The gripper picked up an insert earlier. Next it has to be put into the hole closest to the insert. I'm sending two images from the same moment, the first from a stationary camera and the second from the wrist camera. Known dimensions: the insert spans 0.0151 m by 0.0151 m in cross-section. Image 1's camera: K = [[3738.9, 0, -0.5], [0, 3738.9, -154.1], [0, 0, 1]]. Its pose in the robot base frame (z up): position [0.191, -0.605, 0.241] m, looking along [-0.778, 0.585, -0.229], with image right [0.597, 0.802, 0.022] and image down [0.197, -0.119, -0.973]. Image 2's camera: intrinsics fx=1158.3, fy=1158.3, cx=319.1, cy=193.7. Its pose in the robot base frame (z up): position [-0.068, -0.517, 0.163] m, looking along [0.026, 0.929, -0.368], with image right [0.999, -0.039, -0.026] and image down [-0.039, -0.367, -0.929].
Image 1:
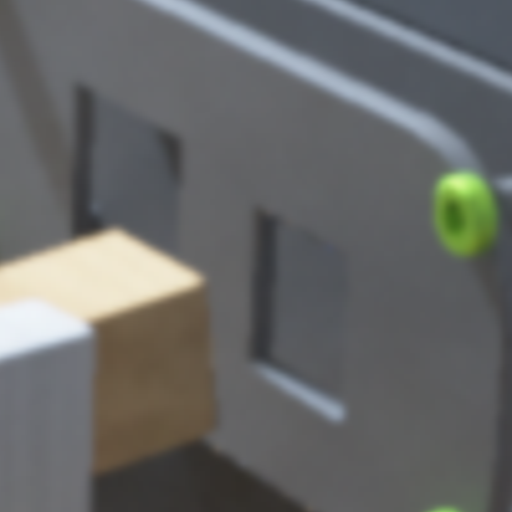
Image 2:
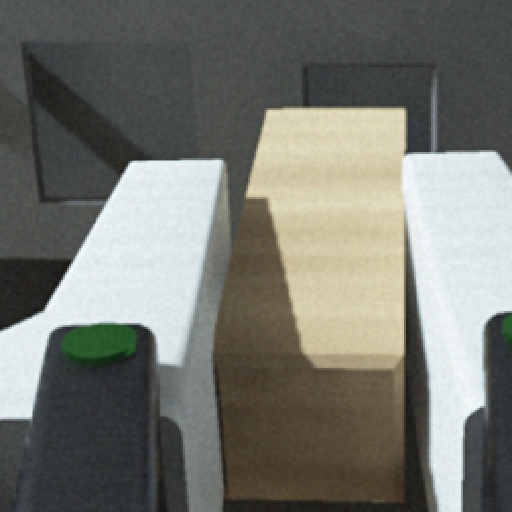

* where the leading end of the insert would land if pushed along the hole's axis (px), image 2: (346, 132)
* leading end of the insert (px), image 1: (172, 328)

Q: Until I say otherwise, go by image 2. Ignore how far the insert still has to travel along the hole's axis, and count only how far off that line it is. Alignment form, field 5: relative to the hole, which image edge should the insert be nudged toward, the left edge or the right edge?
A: Right edge
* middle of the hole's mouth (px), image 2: (369, 127)
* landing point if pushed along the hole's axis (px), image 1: (281, 309)

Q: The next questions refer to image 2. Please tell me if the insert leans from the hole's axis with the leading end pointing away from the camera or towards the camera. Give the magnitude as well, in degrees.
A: towards, 7°

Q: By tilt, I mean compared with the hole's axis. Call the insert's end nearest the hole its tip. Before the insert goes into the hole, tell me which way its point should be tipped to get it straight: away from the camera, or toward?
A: Away
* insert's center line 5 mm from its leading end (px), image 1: (127, 343)

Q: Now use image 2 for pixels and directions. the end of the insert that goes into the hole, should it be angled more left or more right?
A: right

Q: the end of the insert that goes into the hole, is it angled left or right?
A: left
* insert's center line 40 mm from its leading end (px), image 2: (313, 389)
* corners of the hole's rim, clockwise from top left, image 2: (305, 67), (432, 67), (431, 186), (309, 184)
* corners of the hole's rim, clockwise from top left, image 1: (257, 210), (345, 259), (338, 415), (251, 361)

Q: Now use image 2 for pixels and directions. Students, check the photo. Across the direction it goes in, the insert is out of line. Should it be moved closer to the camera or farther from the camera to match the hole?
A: Closer

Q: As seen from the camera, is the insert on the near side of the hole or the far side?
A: far

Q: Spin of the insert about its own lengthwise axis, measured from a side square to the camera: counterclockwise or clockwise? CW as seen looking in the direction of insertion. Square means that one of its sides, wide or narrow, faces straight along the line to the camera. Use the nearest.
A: counterclockwise
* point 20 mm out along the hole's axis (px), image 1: (113, 343)
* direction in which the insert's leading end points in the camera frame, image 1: [0.86, -0.22, 0.46]
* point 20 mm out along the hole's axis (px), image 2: (357, 186)
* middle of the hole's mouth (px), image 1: (297, 311)
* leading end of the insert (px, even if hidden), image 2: (338, 166)

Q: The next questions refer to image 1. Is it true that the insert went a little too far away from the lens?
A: Yes

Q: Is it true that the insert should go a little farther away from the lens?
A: No

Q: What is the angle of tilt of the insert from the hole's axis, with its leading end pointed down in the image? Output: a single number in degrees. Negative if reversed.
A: -8
